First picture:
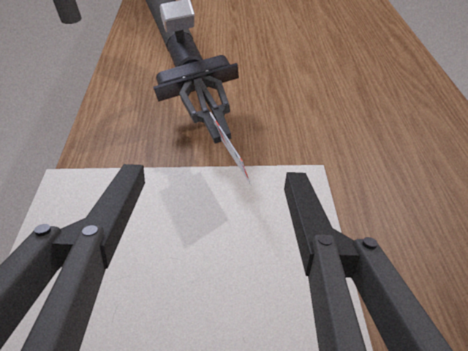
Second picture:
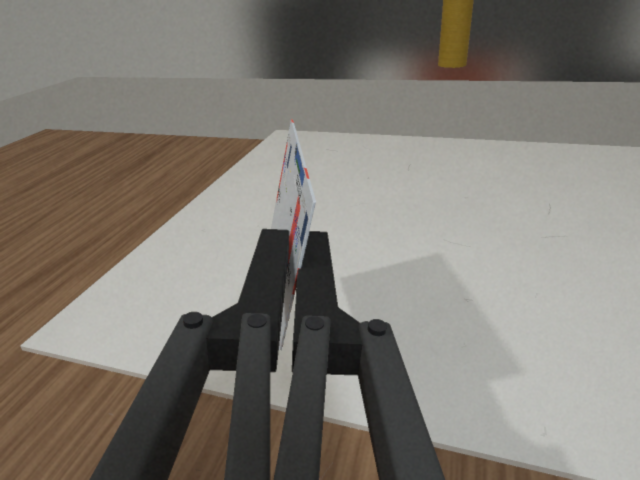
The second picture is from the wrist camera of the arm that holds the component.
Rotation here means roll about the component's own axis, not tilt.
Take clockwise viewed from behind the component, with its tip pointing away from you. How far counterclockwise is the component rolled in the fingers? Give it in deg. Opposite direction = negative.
-9
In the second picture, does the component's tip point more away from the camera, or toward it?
away
